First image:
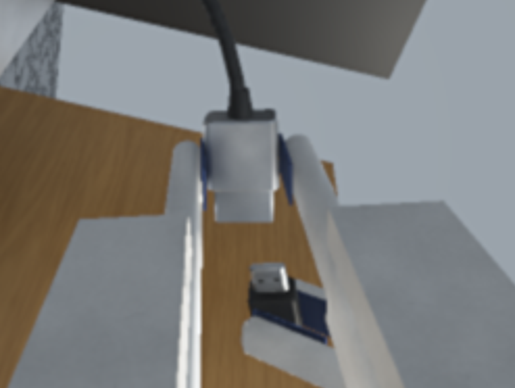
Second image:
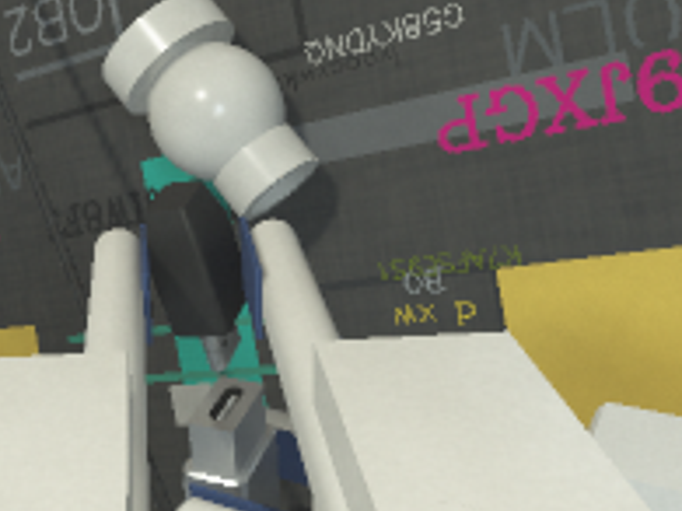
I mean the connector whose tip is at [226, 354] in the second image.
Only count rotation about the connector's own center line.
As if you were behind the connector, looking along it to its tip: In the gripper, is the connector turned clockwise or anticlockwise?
clockwise
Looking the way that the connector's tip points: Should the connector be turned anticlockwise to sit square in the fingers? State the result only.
yes
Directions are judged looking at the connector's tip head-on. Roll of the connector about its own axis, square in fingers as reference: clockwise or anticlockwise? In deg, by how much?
anticlockwise, 24°
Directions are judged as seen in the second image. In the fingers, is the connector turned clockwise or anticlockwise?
clockwise
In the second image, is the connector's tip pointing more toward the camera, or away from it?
away
